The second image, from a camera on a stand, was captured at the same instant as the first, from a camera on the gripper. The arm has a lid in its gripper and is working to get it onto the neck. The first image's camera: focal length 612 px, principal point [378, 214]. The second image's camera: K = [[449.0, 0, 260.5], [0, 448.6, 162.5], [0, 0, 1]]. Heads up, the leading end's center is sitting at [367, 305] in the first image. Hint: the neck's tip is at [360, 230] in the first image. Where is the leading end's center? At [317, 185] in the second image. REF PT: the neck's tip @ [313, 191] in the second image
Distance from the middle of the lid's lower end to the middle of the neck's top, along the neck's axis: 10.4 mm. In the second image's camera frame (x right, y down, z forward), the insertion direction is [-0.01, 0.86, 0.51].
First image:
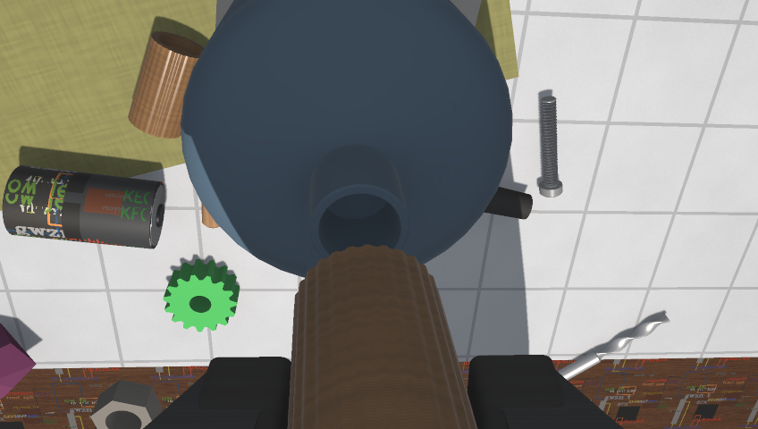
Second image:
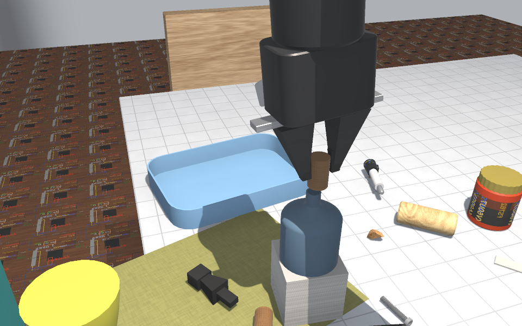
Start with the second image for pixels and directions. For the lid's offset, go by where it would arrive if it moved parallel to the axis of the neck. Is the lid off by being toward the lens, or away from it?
Toward the lens, 5 mm.

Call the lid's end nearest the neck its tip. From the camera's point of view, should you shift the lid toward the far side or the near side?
The far side
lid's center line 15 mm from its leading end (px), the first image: [376, 389]
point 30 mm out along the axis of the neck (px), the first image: [377, 383]
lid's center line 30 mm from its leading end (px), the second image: [319, 157]
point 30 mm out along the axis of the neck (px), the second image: [315, 164]
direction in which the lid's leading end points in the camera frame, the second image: [-0.01, 0.86, 0.50]
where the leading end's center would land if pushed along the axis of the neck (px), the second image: [316, 194]
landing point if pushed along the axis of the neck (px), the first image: [362, 261]
